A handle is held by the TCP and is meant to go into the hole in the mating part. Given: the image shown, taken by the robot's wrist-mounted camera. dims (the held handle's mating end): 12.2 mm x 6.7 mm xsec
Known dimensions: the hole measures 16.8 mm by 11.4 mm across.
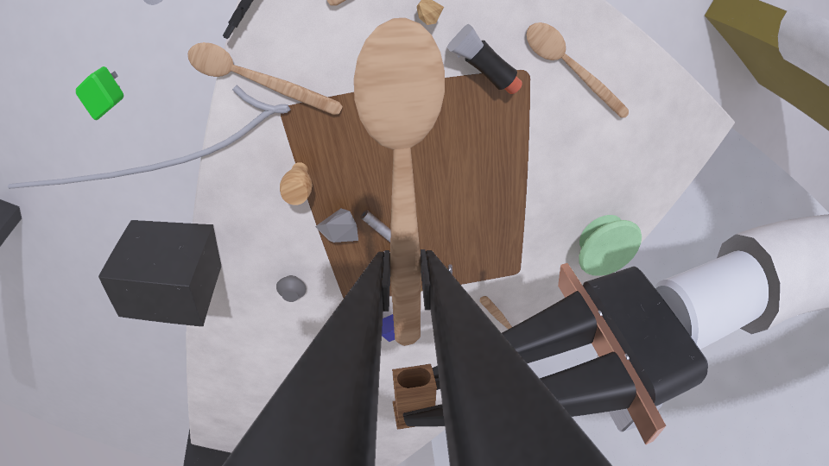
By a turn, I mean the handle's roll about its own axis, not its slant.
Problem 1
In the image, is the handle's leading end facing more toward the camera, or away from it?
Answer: Away

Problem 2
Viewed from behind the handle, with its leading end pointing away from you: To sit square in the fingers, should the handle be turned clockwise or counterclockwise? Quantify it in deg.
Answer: 14 degrees clockwise

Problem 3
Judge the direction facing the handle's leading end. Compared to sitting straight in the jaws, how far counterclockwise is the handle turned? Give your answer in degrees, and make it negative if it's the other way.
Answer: -14

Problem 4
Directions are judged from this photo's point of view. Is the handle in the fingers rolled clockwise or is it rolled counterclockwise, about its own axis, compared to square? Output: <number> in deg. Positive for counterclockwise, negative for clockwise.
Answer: 14

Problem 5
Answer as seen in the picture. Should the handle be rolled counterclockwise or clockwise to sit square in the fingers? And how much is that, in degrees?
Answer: 14 degrees clockwise
